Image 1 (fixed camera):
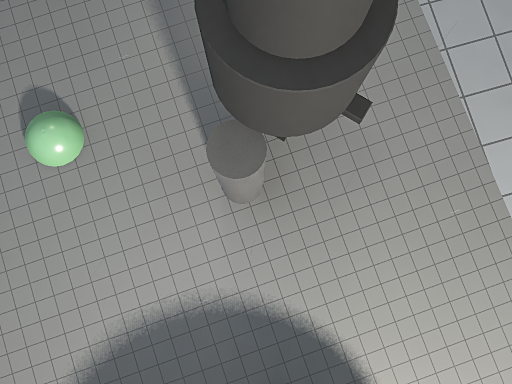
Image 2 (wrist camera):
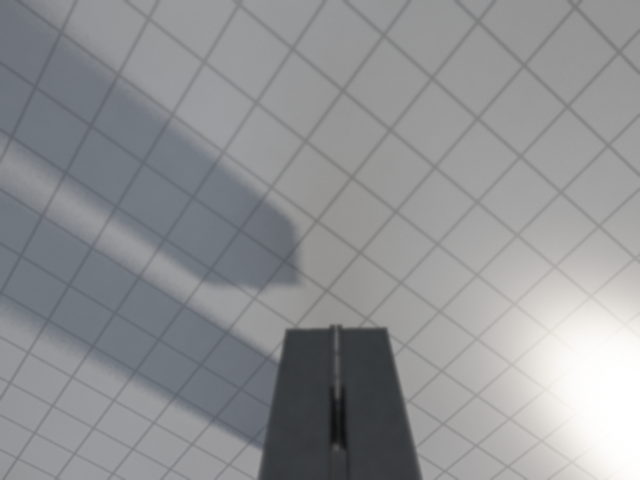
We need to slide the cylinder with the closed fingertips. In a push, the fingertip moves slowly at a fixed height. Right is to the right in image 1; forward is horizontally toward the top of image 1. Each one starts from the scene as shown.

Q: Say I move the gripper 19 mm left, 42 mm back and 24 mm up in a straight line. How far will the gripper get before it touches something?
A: About 24 mm

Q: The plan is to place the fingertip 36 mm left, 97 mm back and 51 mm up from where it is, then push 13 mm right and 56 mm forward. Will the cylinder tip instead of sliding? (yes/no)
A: yes

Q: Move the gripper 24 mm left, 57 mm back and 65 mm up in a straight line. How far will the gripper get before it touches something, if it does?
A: About 30 mm
